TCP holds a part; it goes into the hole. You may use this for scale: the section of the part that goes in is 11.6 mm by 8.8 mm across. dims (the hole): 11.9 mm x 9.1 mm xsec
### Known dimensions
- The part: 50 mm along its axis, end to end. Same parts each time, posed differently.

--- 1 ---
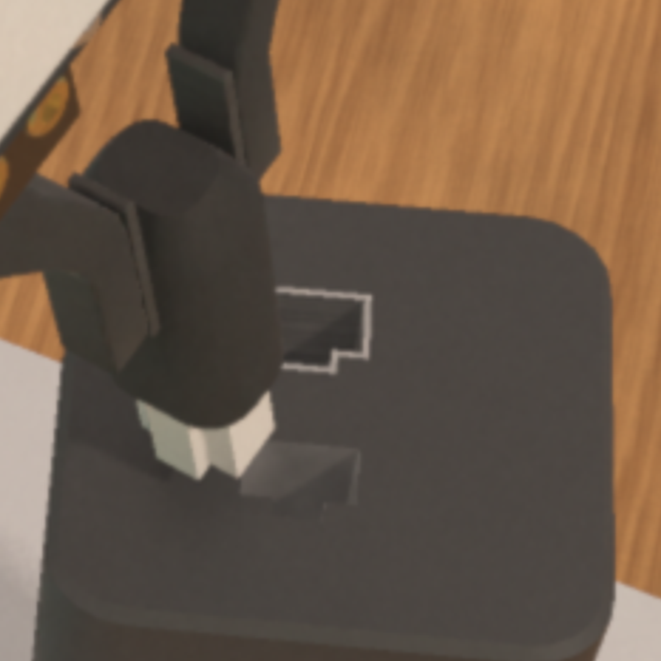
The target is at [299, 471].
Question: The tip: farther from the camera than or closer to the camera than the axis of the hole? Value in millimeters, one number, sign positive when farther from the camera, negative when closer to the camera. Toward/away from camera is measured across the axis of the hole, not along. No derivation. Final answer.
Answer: 0.0
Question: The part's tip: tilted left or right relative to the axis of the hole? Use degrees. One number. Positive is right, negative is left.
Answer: 9
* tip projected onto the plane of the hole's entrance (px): [204, 454]

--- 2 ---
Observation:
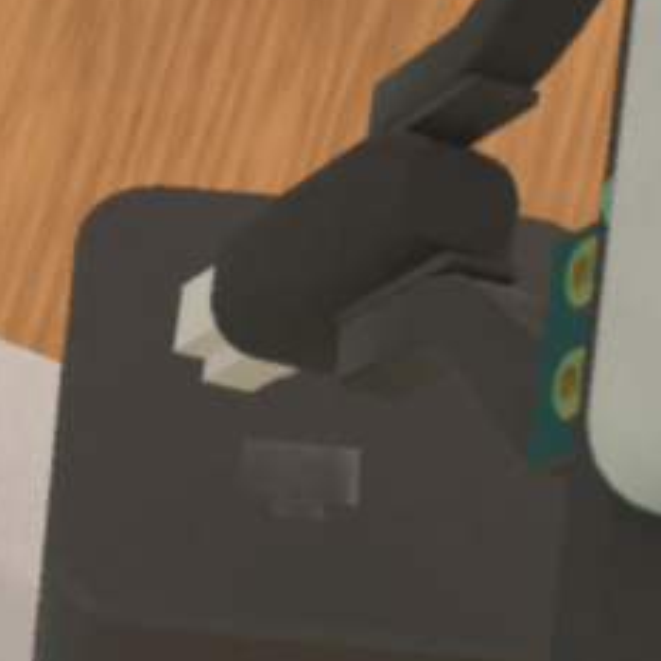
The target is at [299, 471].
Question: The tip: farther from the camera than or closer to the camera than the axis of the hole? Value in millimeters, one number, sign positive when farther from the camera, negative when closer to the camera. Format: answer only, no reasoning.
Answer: 0.2
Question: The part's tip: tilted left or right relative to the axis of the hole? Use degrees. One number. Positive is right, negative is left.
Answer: -20
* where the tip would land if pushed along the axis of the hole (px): [214, 454]

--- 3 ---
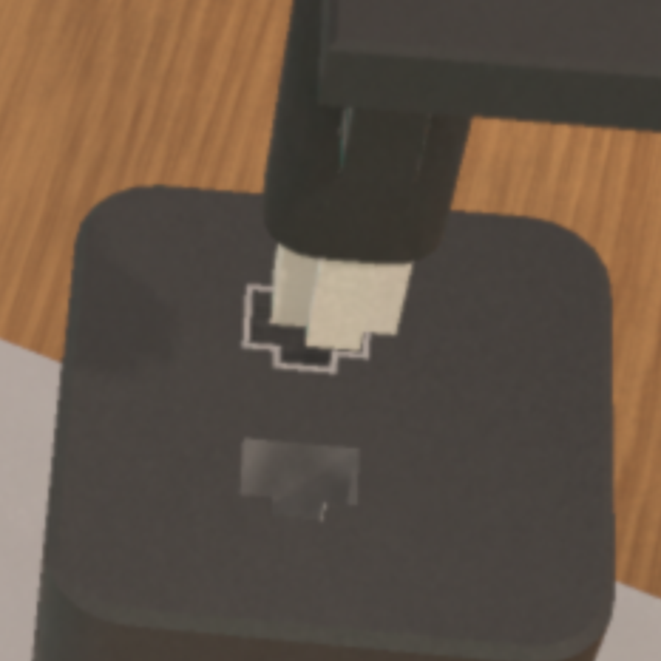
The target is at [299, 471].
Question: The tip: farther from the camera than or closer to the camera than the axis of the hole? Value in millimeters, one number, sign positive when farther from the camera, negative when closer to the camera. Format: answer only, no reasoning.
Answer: 0.0
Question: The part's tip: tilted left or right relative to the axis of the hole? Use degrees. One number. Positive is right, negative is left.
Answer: 0
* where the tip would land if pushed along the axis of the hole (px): [299, 471]

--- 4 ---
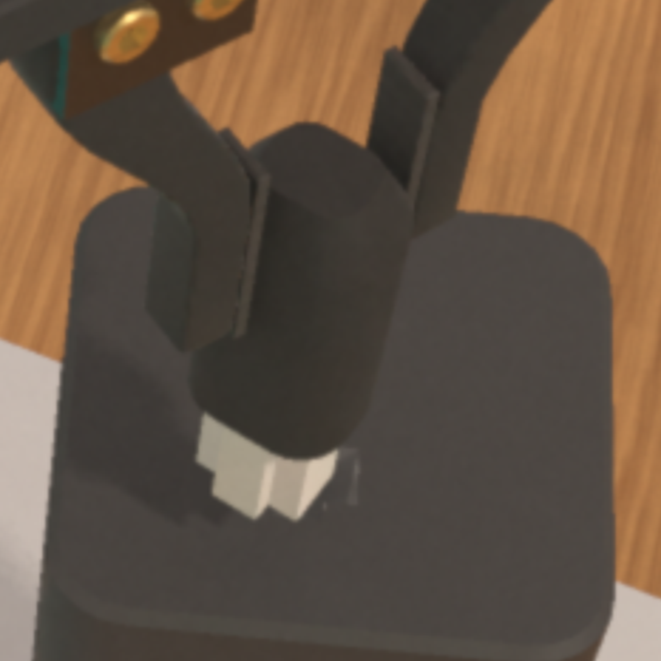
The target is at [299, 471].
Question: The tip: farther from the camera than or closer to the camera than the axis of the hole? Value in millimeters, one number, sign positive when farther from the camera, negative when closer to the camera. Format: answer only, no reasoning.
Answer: -7.2
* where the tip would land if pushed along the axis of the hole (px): [254, 523]

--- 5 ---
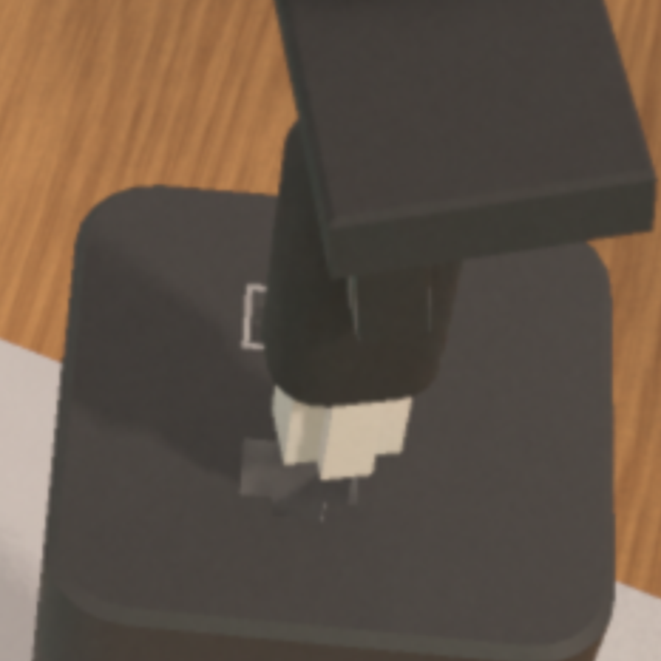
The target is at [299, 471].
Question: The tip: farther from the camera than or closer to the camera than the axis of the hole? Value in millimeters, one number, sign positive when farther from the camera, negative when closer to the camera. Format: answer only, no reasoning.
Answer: -1.3
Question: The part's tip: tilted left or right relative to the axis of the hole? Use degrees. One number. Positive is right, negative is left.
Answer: 1
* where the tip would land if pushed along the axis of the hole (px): [324, 487]
